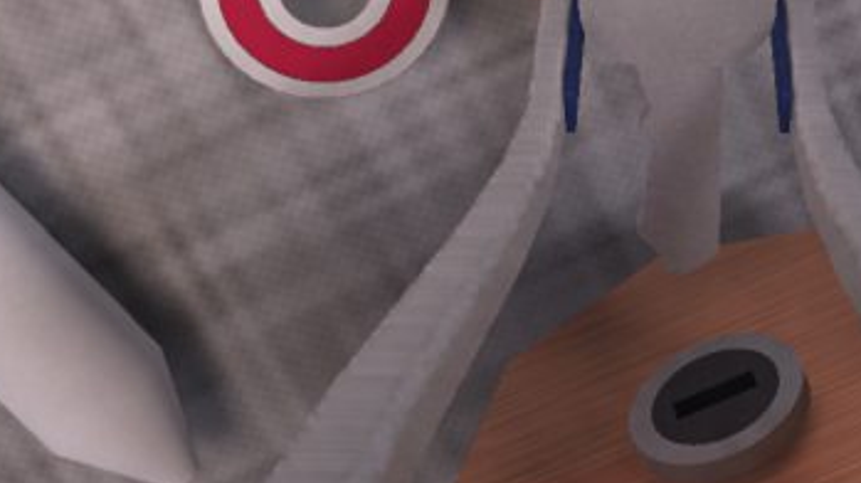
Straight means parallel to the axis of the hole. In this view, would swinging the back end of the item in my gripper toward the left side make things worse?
No
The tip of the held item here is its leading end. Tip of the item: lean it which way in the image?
Right
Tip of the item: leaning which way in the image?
Left
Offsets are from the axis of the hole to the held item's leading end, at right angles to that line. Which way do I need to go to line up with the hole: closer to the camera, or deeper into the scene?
Closer to the camera.
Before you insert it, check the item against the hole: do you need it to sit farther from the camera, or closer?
Closer
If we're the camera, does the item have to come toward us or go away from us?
toward us
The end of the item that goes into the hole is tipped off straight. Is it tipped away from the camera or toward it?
away
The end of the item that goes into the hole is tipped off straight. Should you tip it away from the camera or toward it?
toward
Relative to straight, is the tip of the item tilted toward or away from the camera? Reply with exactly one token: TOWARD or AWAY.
AWAY
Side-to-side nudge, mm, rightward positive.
-2 mm
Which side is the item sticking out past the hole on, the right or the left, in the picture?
right
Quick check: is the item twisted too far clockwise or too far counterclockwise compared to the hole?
clockwise
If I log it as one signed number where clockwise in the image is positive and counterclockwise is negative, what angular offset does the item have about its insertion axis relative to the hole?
13°
